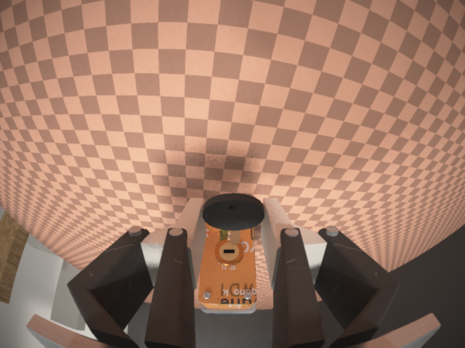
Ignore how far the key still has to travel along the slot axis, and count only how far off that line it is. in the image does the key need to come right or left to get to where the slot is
left
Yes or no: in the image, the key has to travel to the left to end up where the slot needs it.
Yes
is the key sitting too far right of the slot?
yes
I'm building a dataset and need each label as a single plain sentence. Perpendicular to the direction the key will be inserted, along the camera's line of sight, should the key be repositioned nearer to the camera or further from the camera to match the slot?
It should be repositioned further from the camera.
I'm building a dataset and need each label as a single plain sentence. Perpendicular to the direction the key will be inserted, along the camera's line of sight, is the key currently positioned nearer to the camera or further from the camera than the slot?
It is positioned nearer to the camera.
